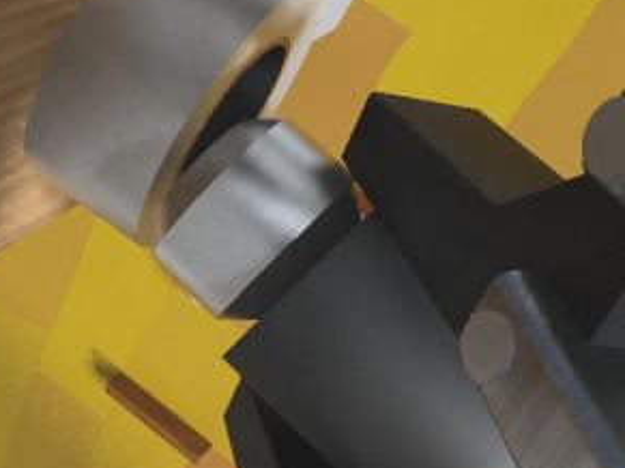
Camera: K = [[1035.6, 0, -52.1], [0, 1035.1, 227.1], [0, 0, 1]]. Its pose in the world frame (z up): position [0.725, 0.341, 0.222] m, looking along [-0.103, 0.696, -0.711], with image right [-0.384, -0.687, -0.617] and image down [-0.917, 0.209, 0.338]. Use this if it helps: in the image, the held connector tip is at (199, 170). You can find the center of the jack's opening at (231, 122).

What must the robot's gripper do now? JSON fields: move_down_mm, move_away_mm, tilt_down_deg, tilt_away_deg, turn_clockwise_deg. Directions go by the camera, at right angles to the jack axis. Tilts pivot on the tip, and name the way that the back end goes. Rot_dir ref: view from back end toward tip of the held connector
{"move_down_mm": -5.7, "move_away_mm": 10.1, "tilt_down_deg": -9, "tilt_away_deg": -5, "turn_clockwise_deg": 0}

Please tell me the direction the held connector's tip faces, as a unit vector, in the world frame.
[0.87, 0.50, 0.00]

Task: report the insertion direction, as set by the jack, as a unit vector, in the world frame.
[0.76, 0.65, 0.00]

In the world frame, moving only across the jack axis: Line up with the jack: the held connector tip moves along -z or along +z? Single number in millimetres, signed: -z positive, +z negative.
+11.6

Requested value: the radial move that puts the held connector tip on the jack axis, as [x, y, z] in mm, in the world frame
[0.3, -0.3, -11.6]
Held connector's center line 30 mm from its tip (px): (445, 395)
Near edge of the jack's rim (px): (214, 109)
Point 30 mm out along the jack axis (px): (495, 288)
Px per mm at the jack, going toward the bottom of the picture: 9.7
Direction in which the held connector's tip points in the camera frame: [-0.67, -0.69, 0.26]
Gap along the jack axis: 2.3 mm
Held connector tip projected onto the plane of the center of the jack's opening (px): (179, 157)
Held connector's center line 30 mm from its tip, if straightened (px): (485, 358)
